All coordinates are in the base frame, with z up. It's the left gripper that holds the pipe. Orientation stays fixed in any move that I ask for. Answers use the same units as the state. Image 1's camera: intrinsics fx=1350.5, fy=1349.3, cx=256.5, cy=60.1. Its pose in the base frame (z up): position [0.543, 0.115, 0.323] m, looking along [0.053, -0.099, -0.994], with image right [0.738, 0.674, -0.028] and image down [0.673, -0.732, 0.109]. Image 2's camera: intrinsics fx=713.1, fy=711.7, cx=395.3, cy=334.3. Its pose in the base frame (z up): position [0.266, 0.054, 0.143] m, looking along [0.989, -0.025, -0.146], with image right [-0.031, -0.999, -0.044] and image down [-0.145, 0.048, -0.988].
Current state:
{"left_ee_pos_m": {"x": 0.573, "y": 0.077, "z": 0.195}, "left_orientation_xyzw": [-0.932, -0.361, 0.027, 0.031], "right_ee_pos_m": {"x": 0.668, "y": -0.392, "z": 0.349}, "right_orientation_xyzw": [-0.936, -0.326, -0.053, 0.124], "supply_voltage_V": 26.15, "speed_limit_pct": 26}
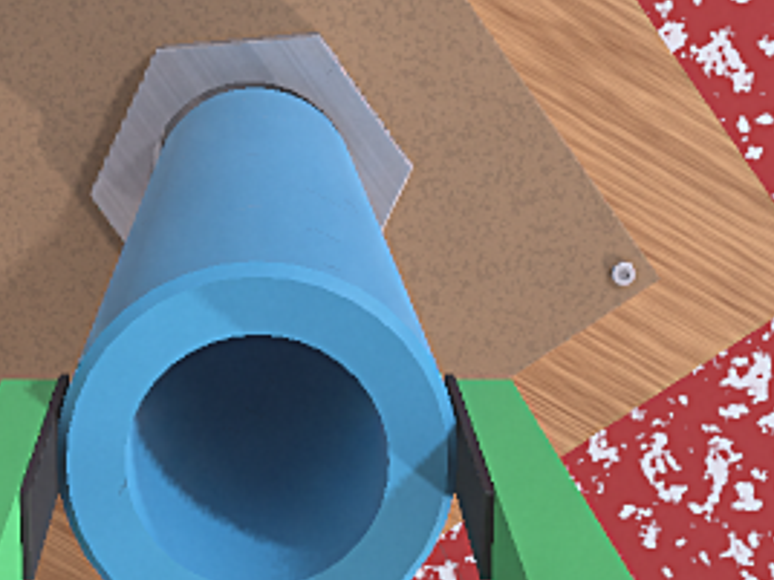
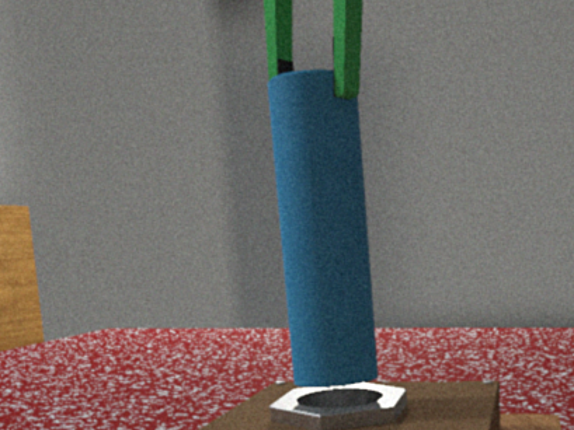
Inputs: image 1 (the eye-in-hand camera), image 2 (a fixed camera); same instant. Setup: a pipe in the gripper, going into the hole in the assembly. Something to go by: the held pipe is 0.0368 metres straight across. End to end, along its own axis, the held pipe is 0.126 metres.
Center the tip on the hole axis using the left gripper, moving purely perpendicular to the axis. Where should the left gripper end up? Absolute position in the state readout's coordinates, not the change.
{"x": 0.573, "y": 0.076, "z": 0.195}
